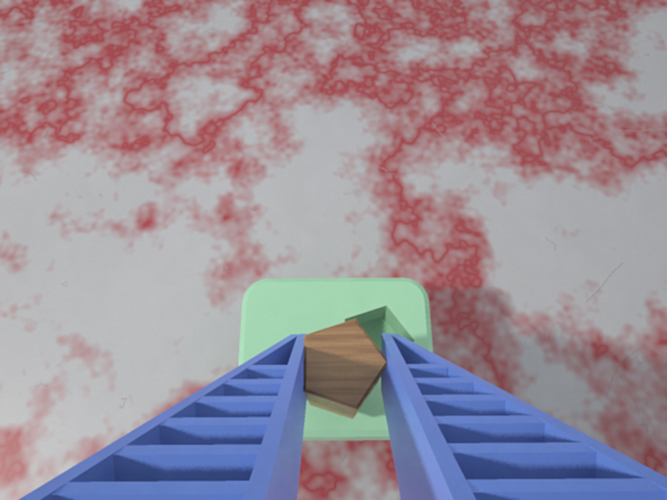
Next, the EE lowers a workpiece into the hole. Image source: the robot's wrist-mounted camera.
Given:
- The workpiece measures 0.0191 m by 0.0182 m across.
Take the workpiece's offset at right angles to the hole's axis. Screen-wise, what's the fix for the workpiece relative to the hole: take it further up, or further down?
Take it further up on the screen.

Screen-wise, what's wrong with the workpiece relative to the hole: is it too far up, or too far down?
It's too far down on the screen.

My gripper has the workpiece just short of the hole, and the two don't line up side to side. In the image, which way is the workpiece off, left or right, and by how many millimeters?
Left, 10.3 mm
